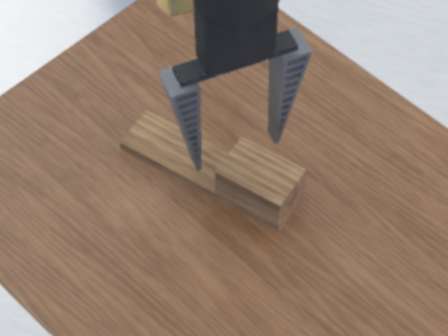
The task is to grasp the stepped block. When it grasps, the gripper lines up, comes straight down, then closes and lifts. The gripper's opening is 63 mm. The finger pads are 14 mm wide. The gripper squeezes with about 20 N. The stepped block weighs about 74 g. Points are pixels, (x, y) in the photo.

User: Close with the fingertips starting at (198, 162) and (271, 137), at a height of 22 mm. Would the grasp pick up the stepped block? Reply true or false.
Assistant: false
